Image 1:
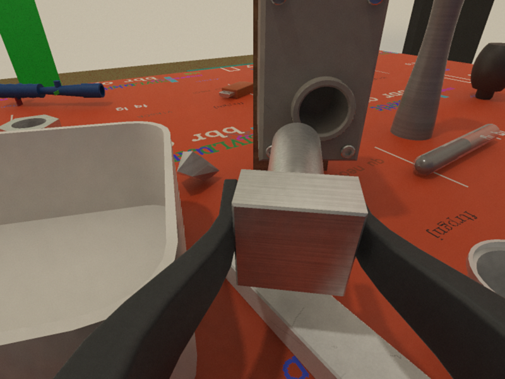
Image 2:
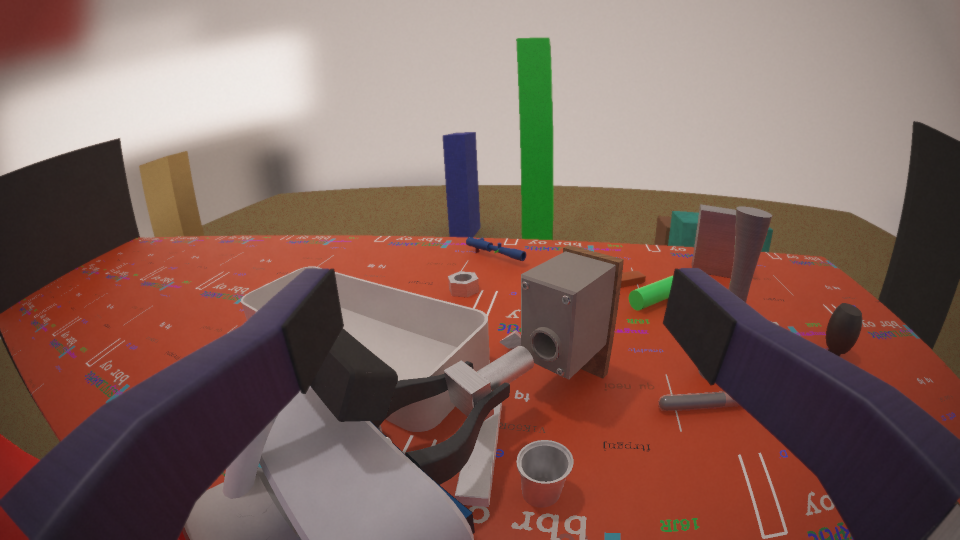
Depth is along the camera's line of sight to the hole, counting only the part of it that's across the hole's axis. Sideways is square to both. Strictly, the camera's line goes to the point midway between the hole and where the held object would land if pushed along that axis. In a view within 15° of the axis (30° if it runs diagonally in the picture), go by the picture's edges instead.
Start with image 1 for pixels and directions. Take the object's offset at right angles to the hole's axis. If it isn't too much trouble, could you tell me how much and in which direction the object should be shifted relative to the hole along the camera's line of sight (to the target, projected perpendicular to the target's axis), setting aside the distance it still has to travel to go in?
4 mm toward the camera

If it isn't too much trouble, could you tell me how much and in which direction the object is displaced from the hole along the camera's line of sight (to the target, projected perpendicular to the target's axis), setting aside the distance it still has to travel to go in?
4 mm away from the camera

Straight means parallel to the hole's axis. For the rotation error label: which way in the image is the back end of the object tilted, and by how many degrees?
Left, 9°

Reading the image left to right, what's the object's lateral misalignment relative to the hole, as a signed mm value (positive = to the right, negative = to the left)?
-14 mm
